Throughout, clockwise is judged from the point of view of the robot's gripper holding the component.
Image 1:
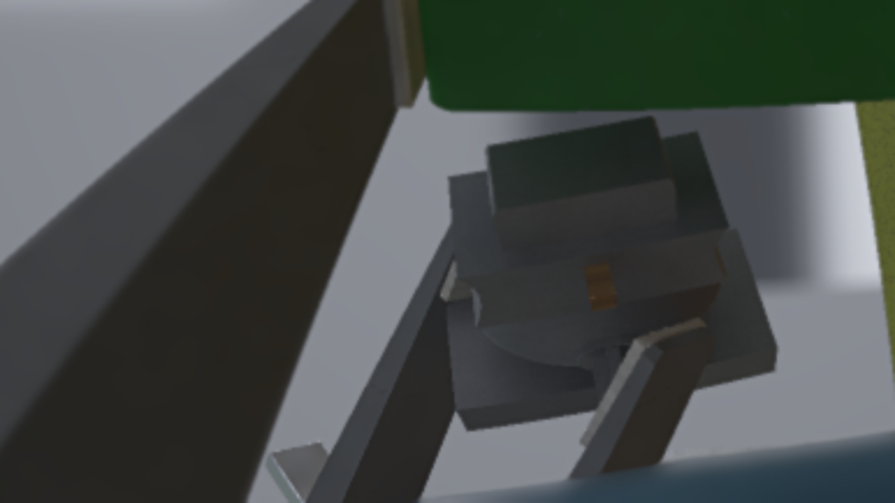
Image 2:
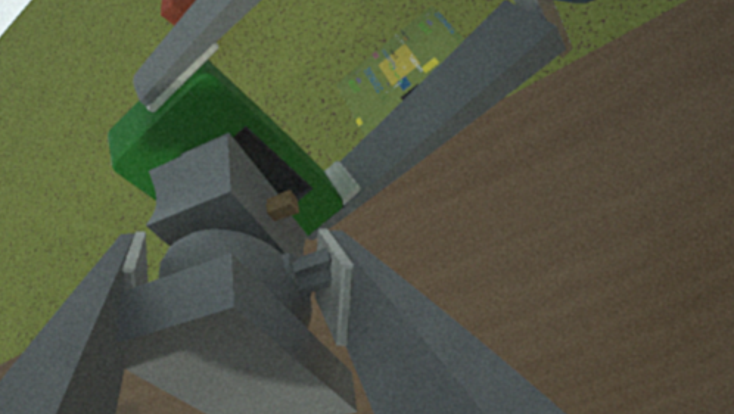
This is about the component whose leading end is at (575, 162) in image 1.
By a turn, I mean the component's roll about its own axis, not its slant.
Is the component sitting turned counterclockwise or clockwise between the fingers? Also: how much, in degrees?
31° counterclockwise
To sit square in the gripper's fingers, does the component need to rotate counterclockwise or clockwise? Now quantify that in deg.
31° clockwise
